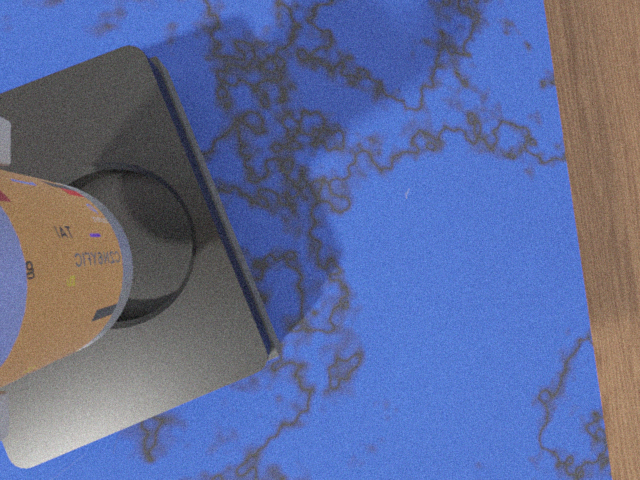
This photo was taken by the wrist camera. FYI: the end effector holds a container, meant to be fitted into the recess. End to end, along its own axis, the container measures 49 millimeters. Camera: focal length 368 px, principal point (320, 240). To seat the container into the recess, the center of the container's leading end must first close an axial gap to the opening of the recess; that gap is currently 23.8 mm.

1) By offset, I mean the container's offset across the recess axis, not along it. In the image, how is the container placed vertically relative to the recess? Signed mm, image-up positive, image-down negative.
-6.2 mm

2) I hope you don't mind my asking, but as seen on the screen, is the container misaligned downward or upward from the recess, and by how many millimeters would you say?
Downward, 6.2 mm
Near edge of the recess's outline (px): (190, 240)
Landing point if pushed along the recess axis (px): (99, 264)
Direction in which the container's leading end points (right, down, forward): [-0.03, 0.00, 1.00]

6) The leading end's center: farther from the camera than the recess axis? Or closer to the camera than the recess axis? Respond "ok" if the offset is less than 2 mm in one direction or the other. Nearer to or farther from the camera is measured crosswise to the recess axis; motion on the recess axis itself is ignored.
Farther

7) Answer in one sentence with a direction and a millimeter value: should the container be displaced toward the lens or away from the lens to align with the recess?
It should be displaced 4.7 mm toward the lens.
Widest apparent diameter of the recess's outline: 158 px
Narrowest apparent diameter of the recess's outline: 154 px
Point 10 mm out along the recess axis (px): (94, 245)
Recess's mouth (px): (112, 245)
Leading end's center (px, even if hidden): (49, 269)
